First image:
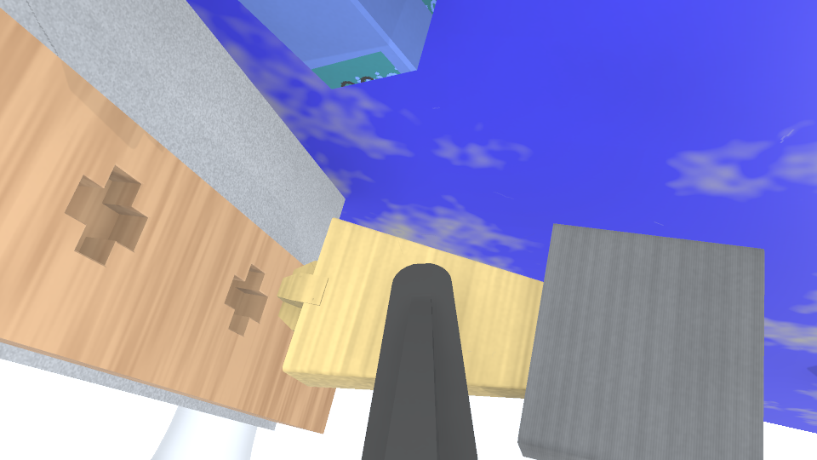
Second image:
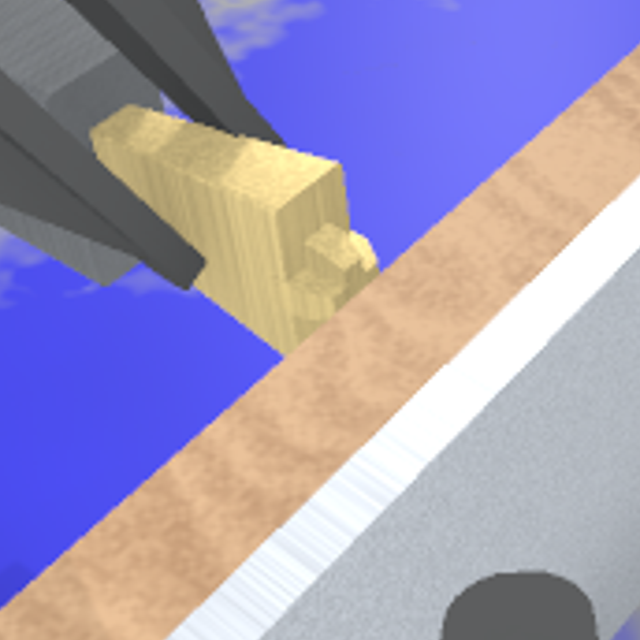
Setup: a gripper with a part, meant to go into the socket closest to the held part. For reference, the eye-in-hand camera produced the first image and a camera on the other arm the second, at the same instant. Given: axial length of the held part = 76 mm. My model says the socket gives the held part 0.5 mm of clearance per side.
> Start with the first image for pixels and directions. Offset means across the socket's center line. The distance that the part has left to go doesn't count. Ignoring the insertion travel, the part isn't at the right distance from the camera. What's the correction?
Move it farther from the camera.

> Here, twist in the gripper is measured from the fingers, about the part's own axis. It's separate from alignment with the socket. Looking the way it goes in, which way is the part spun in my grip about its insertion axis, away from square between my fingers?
Counterclockwise

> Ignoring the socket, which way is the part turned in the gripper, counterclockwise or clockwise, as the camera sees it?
It's turned counterclockwise in the gripper.

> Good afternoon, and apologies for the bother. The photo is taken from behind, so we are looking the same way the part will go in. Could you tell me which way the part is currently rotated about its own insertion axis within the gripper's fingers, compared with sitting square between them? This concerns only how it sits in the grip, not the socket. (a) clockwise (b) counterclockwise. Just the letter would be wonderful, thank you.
b

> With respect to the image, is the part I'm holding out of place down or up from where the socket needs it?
up

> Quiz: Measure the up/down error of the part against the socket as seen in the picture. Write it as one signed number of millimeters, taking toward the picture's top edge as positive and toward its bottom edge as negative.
+2 mm

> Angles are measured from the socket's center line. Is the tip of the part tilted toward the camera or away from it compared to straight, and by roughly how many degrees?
Toward the camera, 3°

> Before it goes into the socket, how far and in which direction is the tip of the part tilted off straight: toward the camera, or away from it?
3° toward the camera
